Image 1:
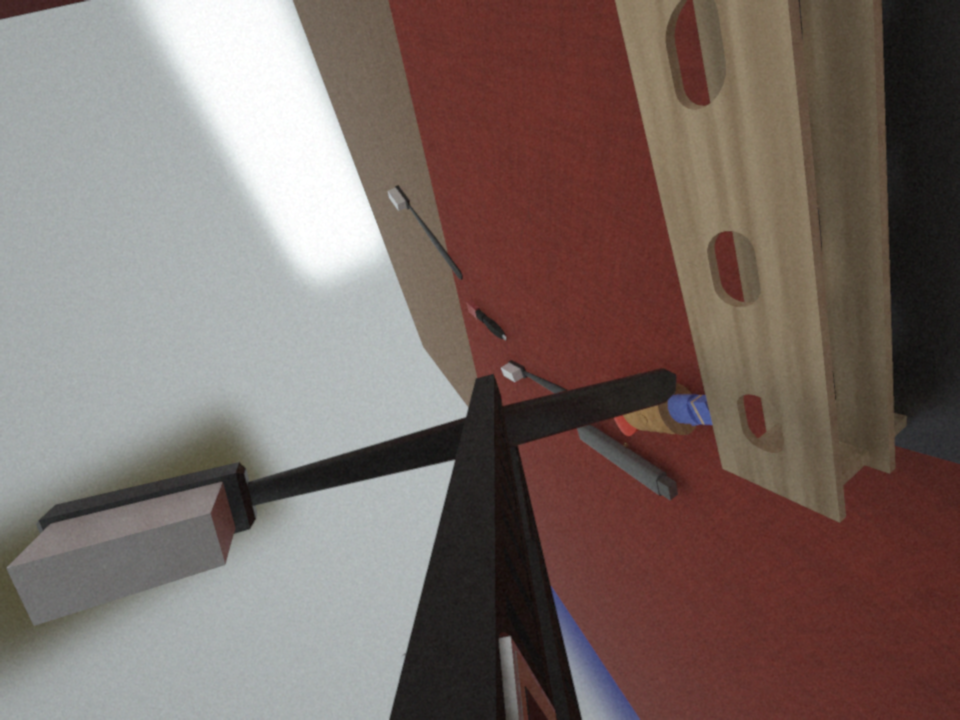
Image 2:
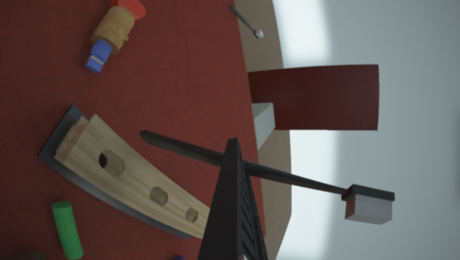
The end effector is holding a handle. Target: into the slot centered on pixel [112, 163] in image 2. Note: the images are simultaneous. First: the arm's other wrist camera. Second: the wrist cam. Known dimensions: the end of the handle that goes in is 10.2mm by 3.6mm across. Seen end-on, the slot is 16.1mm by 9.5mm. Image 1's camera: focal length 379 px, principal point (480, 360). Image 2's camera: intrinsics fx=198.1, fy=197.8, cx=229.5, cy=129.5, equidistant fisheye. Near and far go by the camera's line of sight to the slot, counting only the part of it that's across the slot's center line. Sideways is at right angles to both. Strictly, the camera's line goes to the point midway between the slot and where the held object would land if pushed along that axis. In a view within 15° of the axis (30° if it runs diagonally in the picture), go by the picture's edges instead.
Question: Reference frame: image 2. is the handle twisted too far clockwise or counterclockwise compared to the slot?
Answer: clockwise
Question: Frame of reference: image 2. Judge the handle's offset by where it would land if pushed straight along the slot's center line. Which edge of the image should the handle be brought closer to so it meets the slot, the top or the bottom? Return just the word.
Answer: bottom
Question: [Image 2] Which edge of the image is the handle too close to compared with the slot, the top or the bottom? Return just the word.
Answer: top
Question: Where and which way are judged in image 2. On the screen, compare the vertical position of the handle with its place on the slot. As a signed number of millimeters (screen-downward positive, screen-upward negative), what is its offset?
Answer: -16.2 mm
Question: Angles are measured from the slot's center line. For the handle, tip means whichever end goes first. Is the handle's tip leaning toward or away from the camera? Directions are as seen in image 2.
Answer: It's leaning toward the camera.
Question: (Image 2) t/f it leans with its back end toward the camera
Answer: false
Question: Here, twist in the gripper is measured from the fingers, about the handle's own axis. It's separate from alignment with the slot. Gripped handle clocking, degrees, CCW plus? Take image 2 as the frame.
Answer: +12°
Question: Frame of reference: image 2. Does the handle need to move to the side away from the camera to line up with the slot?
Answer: No
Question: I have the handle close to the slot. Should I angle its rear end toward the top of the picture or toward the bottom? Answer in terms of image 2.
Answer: Top
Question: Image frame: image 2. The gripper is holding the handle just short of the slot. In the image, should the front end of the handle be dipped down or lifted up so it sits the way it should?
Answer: down
